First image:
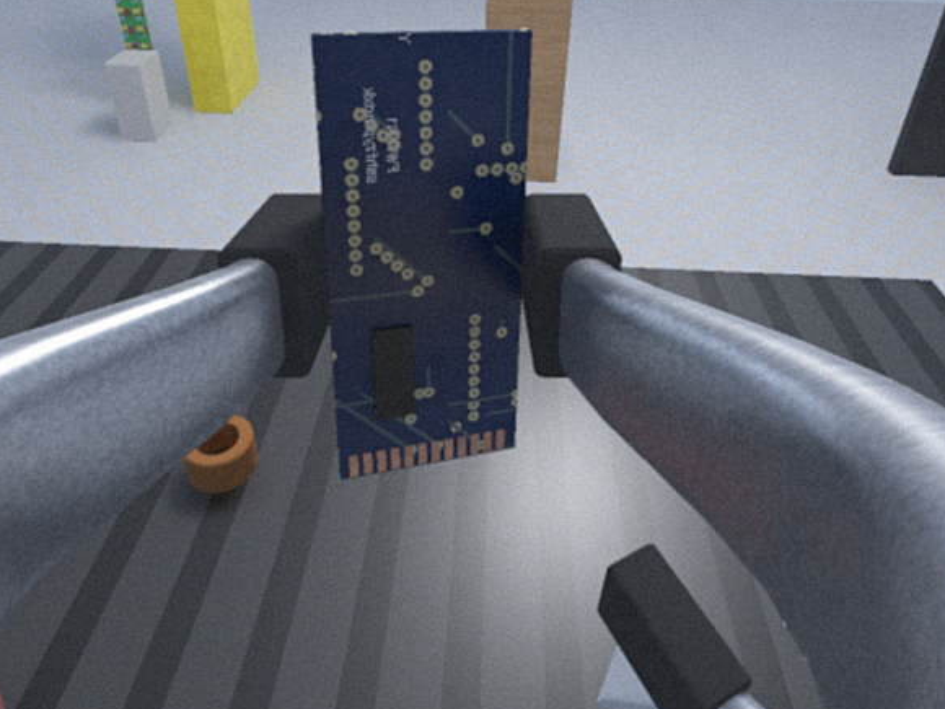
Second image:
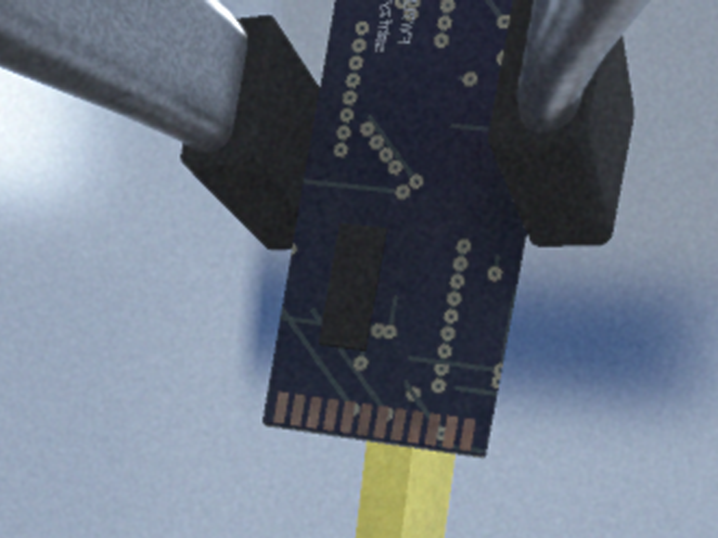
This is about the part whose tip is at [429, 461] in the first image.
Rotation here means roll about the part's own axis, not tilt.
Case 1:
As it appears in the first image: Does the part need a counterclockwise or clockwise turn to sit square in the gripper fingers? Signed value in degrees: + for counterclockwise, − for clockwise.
-16.4
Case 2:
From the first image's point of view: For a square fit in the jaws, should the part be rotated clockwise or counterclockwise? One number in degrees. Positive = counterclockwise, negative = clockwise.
-16.4
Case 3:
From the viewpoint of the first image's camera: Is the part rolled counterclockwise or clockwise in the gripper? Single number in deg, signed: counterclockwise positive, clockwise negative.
16.4
